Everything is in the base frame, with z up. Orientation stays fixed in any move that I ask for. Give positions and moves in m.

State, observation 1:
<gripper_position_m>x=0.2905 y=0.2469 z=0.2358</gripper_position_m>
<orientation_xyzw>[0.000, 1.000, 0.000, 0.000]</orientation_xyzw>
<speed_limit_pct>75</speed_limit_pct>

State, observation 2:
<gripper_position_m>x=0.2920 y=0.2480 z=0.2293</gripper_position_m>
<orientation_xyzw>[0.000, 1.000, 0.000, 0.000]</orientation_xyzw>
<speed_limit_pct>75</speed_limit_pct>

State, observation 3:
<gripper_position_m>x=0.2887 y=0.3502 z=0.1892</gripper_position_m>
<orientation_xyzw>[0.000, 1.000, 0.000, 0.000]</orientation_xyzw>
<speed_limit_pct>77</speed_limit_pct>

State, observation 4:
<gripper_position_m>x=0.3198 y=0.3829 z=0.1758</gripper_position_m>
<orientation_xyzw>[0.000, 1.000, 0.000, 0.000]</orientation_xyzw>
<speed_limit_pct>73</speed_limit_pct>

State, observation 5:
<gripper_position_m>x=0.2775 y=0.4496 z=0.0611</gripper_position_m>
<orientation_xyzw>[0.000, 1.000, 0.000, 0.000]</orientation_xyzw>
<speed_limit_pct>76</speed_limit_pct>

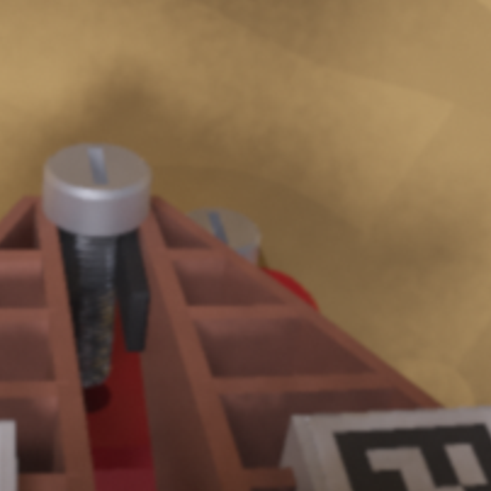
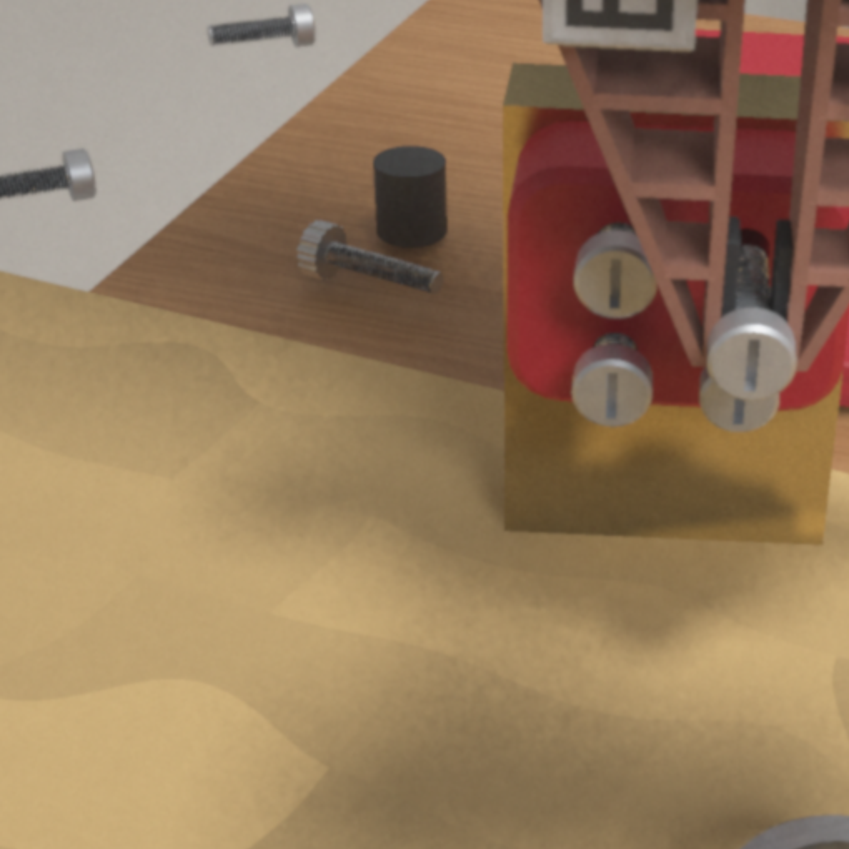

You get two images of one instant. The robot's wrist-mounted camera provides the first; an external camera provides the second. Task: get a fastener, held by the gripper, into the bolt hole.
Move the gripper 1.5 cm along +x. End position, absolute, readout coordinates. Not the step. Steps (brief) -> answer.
Now at x=0.2775 y=0.4496 z=0.0611
Move by x=0.0150 y=0.0000 z=0.0000
x: 0.2775 + 0.0150 = 0.2925
y: 0.4496 + 0.0000 = 0.4496
z: 0.0611 + 0.0000 = 0.0611
Answer: x=0.2925 y=0.4496 z=0.0611

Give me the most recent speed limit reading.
76%
